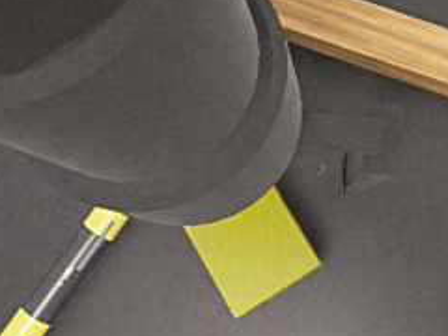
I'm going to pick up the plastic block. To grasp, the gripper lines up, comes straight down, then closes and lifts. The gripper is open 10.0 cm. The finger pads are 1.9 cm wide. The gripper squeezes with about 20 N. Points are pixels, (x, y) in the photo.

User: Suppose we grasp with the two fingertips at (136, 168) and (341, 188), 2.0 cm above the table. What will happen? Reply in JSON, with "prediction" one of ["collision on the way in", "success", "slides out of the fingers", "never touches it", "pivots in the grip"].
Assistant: {"prediction": "slides out of the fingers"}
